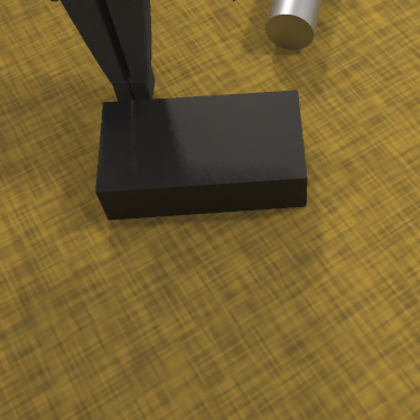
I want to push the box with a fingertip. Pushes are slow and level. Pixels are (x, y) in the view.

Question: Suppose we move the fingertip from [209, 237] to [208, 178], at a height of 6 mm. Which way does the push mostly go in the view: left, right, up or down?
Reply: up

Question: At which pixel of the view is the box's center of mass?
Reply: [204, 154]

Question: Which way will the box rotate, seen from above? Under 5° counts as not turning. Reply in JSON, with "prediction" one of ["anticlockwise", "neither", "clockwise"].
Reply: {"prediction": "neither"}
